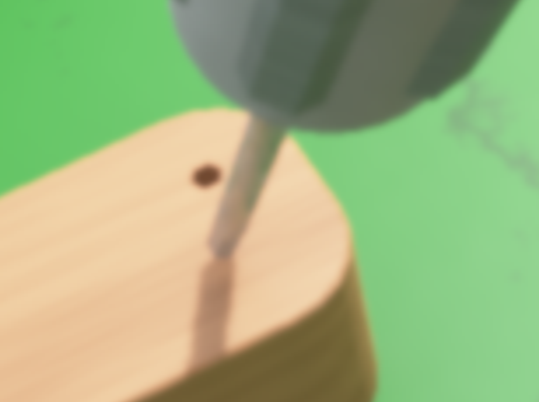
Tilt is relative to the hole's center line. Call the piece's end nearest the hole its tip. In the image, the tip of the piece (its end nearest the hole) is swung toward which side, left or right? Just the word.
left
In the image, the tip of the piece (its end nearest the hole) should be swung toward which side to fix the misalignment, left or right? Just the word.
right
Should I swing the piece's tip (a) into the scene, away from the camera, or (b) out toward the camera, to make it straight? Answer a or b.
b
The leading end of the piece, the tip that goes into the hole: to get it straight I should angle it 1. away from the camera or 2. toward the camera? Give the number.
2
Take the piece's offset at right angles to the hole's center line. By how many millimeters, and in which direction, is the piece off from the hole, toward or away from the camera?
11.5 mm toward the camera
